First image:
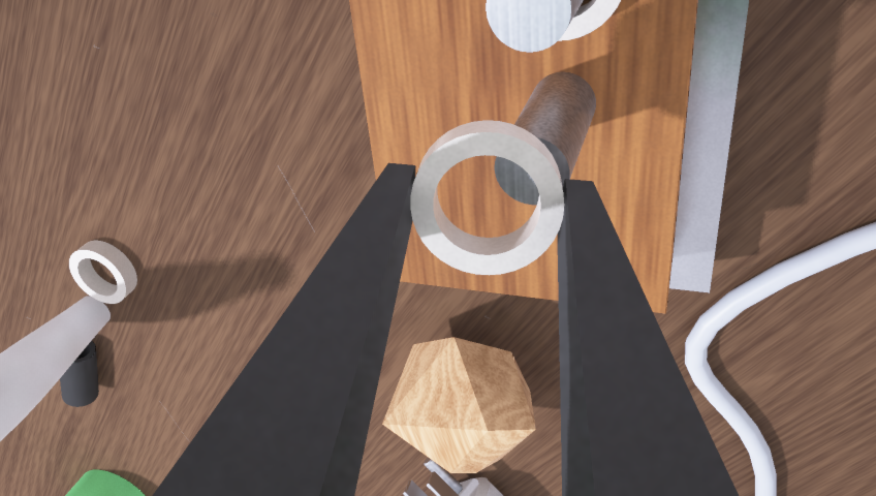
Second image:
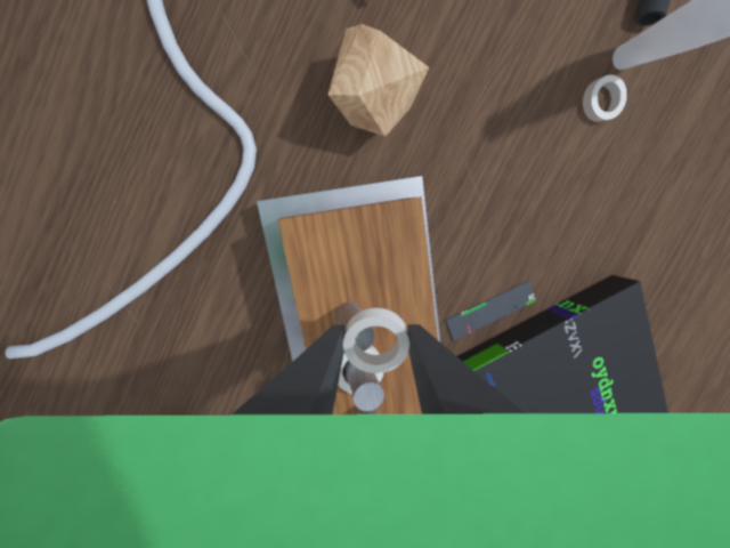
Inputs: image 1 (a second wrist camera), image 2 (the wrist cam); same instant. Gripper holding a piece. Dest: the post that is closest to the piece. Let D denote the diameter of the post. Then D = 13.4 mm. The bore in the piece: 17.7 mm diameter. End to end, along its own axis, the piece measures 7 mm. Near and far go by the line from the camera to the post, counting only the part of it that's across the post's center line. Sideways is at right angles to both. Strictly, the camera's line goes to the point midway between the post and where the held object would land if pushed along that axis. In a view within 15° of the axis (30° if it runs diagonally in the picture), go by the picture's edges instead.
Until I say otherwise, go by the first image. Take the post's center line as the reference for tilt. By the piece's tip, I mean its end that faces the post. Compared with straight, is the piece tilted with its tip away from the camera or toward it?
It's tilted with its tip away from the camera.

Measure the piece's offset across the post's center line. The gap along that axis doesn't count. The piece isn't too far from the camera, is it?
Yes, it is.

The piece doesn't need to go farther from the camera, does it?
No, it doesn't.

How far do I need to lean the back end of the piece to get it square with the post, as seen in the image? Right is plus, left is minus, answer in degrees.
-9°
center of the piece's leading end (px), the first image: (488, 191)
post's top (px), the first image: (531, 171)
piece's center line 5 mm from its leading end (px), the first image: (487, 201)
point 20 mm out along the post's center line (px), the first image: (503, 230)
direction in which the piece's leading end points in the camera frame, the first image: [0.09, -0.43, 0.90]
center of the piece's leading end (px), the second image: (376, 335)
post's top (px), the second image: (358, 337)
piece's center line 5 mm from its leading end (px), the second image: (376, 342)
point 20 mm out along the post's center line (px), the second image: (368, 358)
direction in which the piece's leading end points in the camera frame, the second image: [0.01, -0.37, 0.93]
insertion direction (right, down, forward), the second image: [-0.20, -0.20, 0.96]
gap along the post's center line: 5.5 mm
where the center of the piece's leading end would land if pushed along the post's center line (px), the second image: (373, 331)
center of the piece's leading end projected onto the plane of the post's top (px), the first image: (495, 176)
